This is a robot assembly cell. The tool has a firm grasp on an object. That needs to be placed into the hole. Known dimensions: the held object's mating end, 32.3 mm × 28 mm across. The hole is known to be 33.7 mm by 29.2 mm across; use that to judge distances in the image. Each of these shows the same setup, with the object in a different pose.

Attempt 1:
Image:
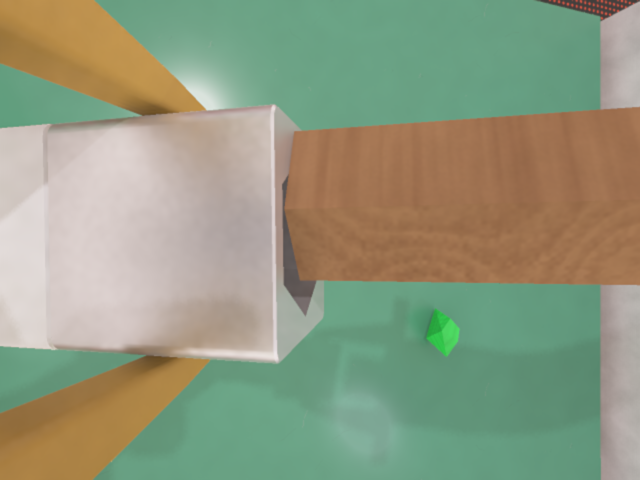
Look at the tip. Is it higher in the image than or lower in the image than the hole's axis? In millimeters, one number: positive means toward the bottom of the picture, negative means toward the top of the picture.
-5.8

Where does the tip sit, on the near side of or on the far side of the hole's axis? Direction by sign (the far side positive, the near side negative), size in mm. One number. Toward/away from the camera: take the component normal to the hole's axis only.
2.3

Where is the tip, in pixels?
x=307, y=205

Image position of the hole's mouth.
x=304, y=234

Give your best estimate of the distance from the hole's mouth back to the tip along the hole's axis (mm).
0.1

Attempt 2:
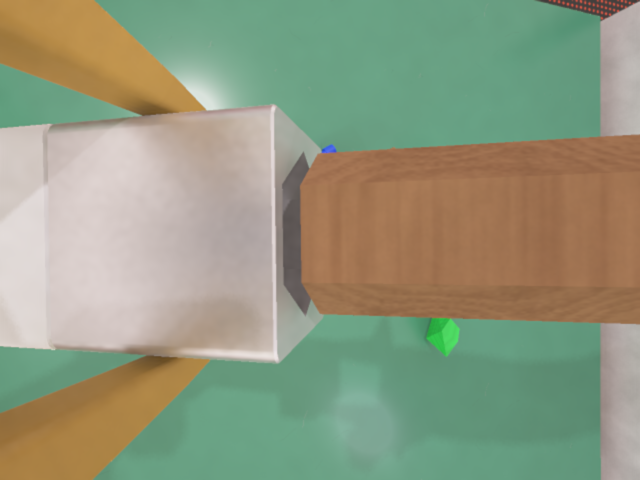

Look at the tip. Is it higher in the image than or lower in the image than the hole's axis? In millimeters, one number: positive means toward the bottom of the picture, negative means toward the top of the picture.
0.0

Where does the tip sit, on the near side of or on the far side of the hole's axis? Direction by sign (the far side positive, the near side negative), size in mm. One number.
-0.2

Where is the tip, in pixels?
x=318, y=233

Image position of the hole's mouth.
x=304, y=234

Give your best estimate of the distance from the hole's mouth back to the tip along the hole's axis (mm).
3.0

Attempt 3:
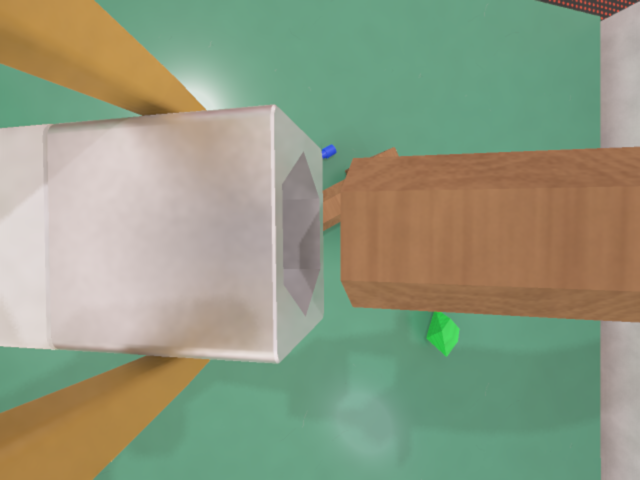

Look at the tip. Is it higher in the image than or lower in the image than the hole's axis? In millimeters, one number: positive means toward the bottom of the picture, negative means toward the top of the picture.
0.0

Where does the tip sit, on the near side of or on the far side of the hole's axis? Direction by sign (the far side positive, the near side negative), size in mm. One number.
7.6

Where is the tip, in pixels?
x=352, y=233

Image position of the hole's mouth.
x=304, y=234

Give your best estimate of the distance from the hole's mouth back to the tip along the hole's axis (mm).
8.9
